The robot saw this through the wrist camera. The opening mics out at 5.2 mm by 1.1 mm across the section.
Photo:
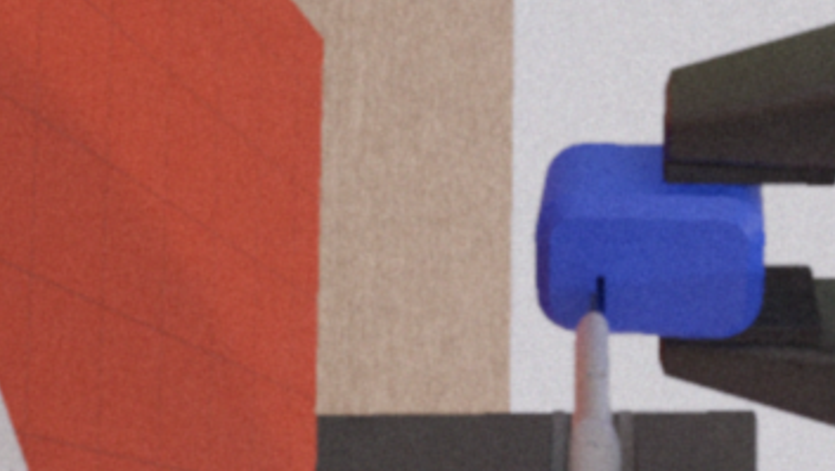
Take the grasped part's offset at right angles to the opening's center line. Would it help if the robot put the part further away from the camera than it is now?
No
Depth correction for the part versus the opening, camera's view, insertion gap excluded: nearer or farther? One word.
nearer
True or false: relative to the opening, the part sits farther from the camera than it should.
True
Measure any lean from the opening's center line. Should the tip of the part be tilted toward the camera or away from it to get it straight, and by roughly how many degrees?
Toward the camera, 6°
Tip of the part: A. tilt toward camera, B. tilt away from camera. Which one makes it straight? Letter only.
A
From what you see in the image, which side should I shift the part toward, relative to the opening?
The right
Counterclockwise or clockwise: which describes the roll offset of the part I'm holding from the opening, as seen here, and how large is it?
Clockwise, 6°.
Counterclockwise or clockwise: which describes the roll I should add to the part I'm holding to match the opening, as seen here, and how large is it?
Counterclockwise, 6°.
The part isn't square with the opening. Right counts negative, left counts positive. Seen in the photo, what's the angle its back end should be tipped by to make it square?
3°
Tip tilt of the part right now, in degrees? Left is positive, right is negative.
+3°
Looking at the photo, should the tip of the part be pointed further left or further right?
It should be pointed further right.
